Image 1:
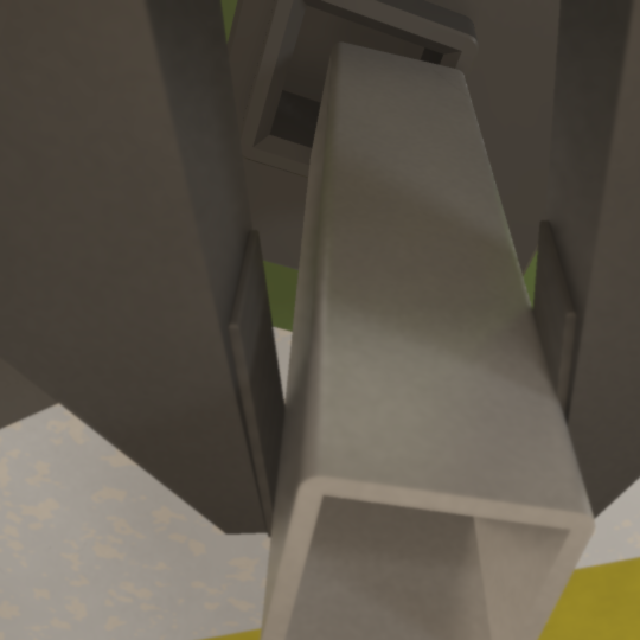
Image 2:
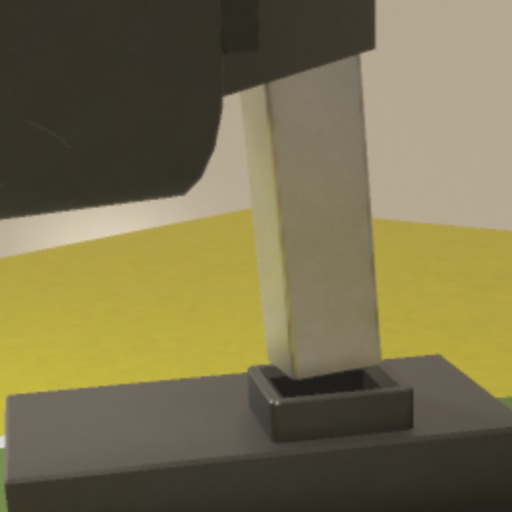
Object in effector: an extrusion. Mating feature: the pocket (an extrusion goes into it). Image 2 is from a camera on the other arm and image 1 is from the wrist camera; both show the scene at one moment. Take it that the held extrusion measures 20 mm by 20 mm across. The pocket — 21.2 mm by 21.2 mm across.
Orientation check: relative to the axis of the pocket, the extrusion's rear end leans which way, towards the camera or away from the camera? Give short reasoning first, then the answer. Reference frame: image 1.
If it were straight, the extrusion would be seen about 24° from end-on
It's seen about 21° from end-on
Its rear end leans 24 - 21 = 3° towards the camera, so its tip points away from the camera
=> Towards
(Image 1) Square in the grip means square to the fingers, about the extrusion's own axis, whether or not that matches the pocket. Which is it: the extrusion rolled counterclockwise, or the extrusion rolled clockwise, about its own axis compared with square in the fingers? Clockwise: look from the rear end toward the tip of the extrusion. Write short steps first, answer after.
Across its tip, its midline runs from (320, 106) to (449, 134)
Square in the fingers, that would run from (319, 123) to (451, 118)
So it's rolled about 15° clockwise
=> Clockwise
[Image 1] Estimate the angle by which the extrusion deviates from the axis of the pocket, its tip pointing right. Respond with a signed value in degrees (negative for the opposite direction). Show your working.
Tip at (385, 120)
50 mm back along its center line: (397, 297)
If it were straight, that would be at (388, 318)
The difference has a component of 8.5 px right
At about 9.34 px/mm, that's 8.5 / 9.34 = 0.9 mm
Its rear end leans asin(0.9 / 50) = 1° that way, so its tip points left
=> -1
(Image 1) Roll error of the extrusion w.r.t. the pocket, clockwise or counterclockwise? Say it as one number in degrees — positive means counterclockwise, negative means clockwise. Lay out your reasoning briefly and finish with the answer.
Across its tip, its midline runs from (320, 106) to (449, 134)
Matched to the pocket, that would run from (322, 99) to (446, 141)
So it's rolled about 6° counterclockwise
=> 6
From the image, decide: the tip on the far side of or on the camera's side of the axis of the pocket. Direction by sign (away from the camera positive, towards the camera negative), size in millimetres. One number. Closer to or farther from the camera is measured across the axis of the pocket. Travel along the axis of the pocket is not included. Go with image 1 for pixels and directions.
2.1
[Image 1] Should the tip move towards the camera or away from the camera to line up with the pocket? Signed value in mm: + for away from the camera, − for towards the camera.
-2.1
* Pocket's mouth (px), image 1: (354, 100)
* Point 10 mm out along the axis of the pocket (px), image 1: (352, 129)
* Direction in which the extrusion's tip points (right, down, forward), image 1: [-0.05, -0.59, 0.81]
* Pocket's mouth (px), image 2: (327, 376)
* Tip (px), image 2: (323, 360)
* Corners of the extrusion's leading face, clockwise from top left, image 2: (266, 358), (351, 342), (384, 363), (293, 380)
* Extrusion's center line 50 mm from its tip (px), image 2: (302, 118)
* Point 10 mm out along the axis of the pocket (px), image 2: (325, 330)
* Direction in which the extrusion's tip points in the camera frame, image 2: [0.11, 0.92, 0.39]
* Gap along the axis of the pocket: 2.1 mm
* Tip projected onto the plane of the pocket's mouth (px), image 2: (323, 370)
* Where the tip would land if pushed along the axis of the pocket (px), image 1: (385, 114)
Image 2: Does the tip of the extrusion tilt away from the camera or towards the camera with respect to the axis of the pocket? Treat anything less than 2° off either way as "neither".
neither
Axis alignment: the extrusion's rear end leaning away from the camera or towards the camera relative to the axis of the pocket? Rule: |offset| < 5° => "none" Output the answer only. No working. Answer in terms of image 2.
none
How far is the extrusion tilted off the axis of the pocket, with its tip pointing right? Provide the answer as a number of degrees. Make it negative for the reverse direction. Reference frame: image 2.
3
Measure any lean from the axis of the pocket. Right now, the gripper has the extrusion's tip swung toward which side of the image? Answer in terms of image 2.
Right
